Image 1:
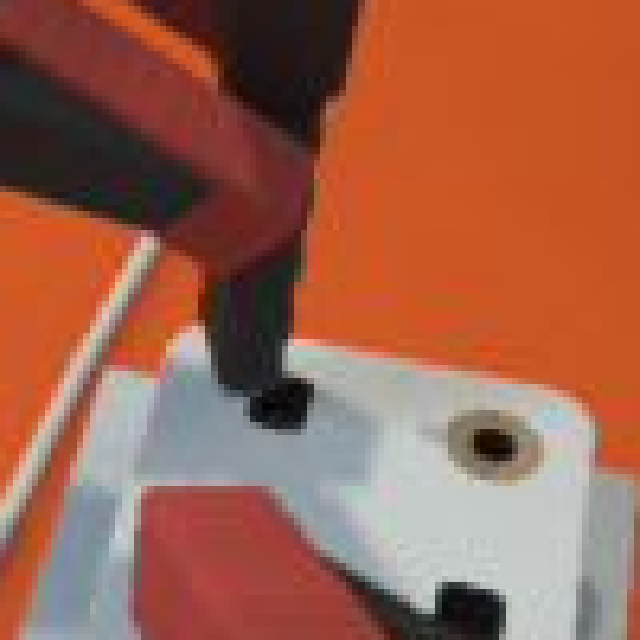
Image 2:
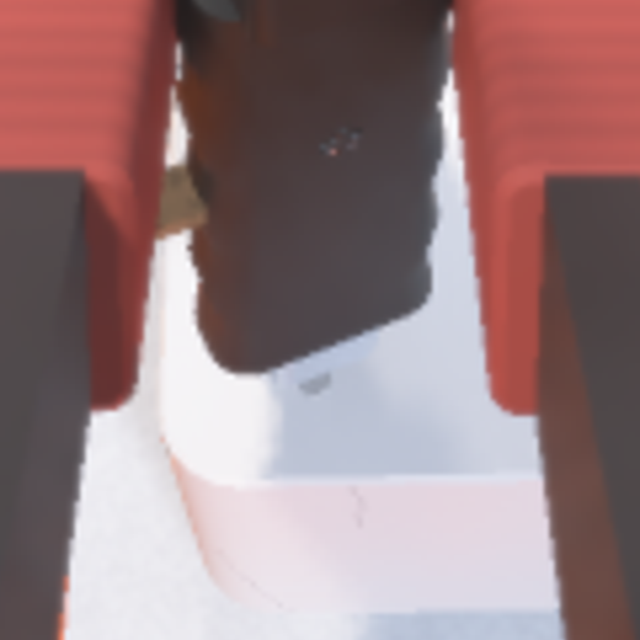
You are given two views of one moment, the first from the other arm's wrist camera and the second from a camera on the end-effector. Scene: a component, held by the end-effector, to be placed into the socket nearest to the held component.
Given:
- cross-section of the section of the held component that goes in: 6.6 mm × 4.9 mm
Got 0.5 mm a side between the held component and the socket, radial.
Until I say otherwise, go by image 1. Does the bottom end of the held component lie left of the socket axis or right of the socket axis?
left
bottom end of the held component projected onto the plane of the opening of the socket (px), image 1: [232, 393]
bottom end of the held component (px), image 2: [313, 335]
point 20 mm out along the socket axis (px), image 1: [309, 258]
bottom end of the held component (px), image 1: [236, 371]
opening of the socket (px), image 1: [279, 401]
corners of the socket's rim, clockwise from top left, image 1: [256, 367], [316, 379], [303, 436], [242, 423]
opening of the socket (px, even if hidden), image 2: [315, 289]
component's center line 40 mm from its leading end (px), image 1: [273, 76]
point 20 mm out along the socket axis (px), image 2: [281, 113]

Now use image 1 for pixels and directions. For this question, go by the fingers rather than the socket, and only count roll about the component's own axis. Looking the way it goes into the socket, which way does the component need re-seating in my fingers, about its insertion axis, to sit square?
Clockwise

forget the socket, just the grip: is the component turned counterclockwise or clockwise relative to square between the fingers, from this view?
counterclockwise
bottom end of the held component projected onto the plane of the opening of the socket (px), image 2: [318, 360]
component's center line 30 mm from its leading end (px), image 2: [315, 65]
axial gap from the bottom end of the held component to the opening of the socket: 3 mm
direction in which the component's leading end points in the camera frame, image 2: [0.01, 0.61, 0.79]

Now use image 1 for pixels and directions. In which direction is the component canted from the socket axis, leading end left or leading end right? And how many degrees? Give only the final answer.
right, 2°

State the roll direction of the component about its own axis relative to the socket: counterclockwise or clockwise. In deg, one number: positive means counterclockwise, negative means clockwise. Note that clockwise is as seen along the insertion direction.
23

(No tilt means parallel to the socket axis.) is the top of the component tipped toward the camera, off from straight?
yes

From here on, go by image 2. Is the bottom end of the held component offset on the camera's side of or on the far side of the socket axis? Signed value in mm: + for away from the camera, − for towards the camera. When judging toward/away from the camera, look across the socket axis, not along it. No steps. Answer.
-4
